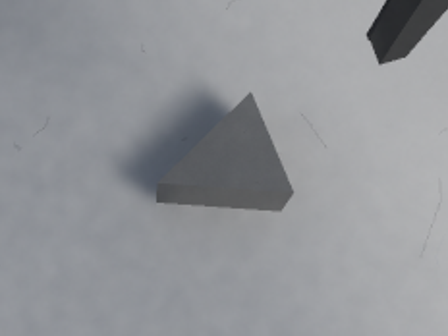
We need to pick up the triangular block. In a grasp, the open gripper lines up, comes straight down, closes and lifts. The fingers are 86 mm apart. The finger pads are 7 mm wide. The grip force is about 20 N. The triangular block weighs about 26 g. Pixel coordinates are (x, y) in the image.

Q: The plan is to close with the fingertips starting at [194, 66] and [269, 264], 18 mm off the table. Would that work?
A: Yes.
